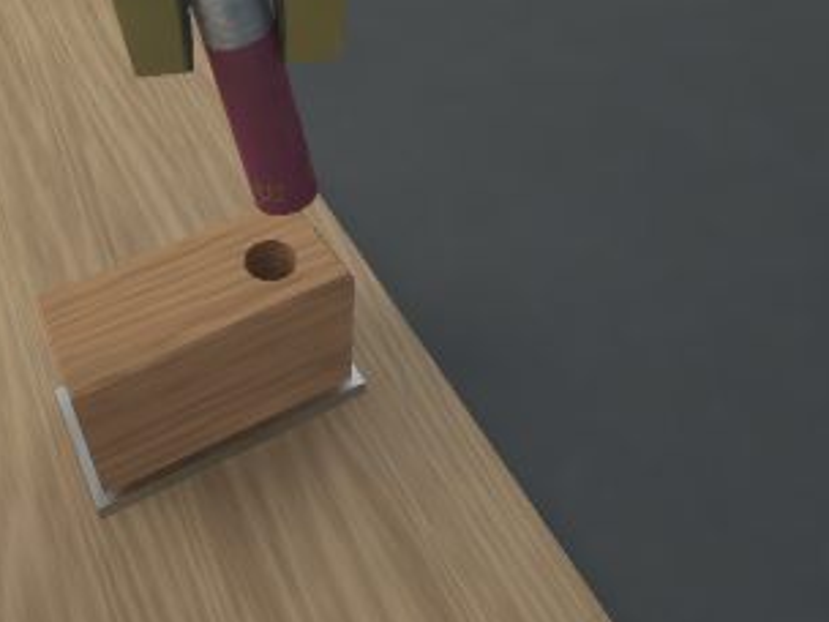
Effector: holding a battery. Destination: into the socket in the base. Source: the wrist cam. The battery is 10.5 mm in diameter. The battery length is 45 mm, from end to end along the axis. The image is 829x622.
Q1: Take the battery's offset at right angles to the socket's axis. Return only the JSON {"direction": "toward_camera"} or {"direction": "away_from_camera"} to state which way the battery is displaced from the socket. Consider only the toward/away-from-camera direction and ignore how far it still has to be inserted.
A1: {"direction": "toward_camera"}
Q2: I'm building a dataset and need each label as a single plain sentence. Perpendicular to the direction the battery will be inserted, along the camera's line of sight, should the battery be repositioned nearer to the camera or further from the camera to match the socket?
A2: It should be repositioned further from the camera.
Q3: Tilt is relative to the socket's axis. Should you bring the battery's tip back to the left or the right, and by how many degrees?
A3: The left, 11°
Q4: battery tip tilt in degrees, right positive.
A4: 11
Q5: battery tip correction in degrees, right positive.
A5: -11
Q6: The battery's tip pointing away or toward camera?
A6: toward
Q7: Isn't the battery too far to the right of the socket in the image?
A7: Yes
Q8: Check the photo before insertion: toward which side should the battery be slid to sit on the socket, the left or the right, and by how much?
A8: The left, 4 mm
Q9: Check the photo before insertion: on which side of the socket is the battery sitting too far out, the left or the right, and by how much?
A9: The right, 4 mm
